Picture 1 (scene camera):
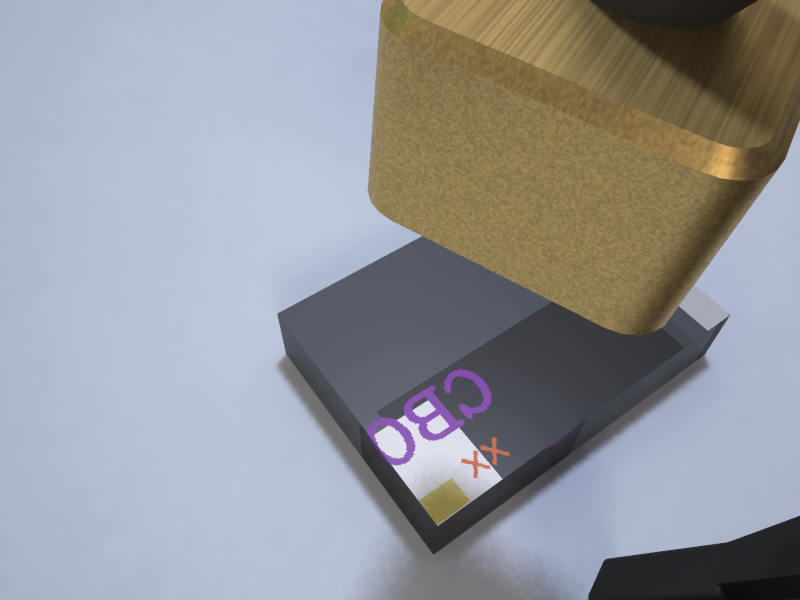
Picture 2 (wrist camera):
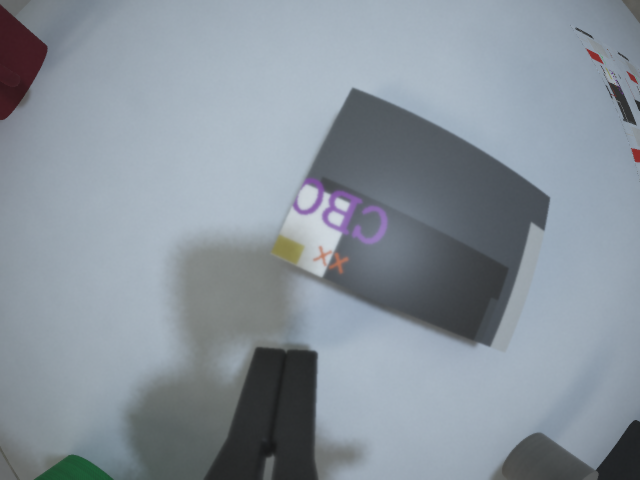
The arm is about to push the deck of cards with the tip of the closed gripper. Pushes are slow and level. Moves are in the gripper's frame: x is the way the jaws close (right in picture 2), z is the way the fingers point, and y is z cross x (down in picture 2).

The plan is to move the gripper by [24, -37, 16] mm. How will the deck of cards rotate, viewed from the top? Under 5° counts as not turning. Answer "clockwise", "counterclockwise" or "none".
clockwise
